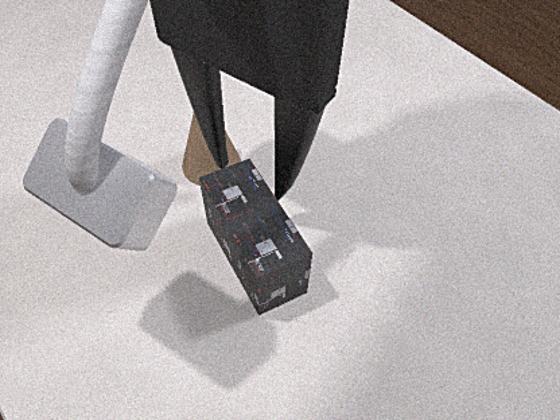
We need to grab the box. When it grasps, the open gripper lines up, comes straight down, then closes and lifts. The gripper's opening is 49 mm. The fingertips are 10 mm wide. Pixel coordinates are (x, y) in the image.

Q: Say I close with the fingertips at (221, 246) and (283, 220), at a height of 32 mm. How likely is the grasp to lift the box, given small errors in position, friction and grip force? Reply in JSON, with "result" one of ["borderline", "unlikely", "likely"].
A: {"result": "likely"}
